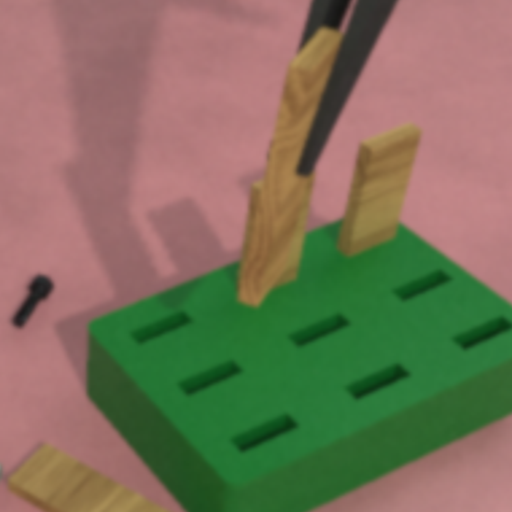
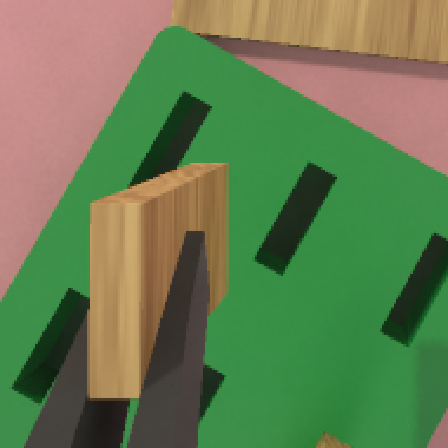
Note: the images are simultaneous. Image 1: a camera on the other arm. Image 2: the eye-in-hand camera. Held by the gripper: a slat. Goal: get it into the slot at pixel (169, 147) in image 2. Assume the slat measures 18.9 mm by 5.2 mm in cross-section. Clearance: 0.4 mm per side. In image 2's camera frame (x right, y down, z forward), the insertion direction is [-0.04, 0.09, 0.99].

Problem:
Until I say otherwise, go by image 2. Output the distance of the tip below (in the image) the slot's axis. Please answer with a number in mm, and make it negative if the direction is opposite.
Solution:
+11.2
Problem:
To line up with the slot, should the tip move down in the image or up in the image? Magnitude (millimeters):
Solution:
Up, 11.2 mm
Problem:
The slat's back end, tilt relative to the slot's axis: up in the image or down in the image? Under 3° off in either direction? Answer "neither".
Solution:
neither
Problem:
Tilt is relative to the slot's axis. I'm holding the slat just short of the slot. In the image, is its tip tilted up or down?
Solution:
Up
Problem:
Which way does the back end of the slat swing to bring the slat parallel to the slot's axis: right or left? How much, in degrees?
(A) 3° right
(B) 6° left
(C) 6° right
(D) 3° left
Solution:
A
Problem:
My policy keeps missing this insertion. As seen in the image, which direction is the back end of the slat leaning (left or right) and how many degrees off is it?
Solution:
Left, 3 degrees
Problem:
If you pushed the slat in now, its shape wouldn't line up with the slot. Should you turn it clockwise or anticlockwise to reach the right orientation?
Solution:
Turn it clockwise.
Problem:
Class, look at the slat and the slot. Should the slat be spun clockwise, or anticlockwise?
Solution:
clockwise
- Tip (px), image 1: (261,283)
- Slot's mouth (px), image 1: (264,432)
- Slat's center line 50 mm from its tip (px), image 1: (301,113)
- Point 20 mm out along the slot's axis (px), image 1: (274,381)
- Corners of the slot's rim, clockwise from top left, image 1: (228,439), (286,412), (300,426), (241,452)
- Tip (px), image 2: (210,227)
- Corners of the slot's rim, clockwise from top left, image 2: (183,90), (212,106), (155,204), (126,188)
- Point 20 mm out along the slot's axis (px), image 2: (154,148)
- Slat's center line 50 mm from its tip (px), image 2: (145,277)
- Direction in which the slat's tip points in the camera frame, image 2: [0.00, 0.06, 1.00]
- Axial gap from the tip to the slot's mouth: 40.7 mm
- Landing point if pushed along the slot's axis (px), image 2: (232,211)
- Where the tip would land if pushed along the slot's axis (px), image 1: (244,393)
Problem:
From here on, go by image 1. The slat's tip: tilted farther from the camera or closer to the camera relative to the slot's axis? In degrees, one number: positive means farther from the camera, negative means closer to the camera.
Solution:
-1
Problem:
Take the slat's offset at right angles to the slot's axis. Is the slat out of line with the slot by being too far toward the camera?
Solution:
No
